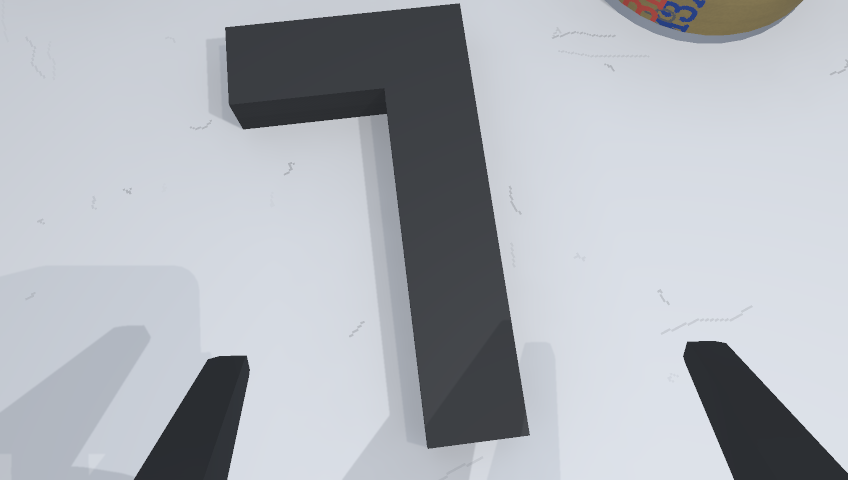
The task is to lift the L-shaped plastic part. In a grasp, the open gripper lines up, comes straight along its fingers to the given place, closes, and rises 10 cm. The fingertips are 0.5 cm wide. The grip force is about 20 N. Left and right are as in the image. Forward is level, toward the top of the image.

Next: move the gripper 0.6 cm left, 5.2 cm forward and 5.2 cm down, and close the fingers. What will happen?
It's held firmly, and lifts cleanly.

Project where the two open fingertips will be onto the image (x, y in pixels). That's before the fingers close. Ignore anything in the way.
(286, 196) and (577, 188)

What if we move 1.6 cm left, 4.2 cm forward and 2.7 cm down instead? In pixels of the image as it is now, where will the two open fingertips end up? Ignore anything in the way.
(223, 203) and (561, 193)

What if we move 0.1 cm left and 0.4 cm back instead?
(242, 382) and (684, 368)
